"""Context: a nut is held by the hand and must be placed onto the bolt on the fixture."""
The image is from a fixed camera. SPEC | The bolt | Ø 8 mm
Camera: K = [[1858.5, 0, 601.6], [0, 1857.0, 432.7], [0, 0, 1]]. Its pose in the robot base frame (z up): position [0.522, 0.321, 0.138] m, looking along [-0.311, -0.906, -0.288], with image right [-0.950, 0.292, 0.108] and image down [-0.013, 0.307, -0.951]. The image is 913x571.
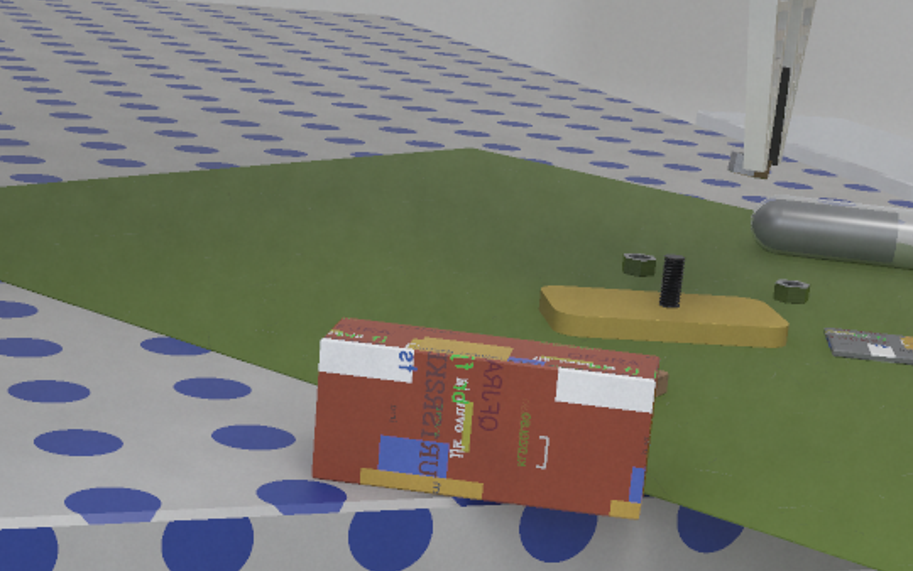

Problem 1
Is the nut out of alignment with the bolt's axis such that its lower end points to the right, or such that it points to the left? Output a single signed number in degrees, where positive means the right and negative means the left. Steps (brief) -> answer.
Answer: Lower end at (747, 174)
10 mm back along its center line: (753, 146)
If it were straight, that would be at (751, 146)
The difference has a component of 3.0 px to the right
At about 2.88 px/mm, that's 3.0 / 2.88 = 1.0 mm
Its top leans asin(1.0 / 10) = 6° that way, so its lower end points to the left
So: -6
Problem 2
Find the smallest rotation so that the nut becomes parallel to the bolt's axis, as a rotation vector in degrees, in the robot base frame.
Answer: [-2, 7, 0]
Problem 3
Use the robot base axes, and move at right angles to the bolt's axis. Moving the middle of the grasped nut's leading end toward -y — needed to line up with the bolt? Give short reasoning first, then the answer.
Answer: Move to the right ≈ -21.8 mm, along [-0.93, 0.37, 0.00]
Move away from the viewer ≈ 12.0 mm, along [-0.37, -0.93, 0.00]
y: -21.8 × 0.37 + 12.0 × -0.93 = -19.2 mm
So: Yes
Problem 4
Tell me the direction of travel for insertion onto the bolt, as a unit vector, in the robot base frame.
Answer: [0.00, 0.00, -1.00]
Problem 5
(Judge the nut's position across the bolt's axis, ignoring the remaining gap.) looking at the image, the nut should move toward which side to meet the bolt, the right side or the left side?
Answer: the left side
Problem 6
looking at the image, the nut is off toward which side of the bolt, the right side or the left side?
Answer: the right side
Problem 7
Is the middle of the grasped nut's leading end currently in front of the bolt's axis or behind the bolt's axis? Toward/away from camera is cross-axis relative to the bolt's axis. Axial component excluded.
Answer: In front
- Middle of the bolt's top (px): (674, 256)
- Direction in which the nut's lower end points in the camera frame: [-0.22, 0.95, 0.22]
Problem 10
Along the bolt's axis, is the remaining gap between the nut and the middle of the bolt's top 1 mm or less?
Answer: No
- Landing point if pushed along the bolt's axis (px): (734, 270)
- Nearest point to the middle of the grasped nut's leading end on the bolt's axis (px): (686, 162)
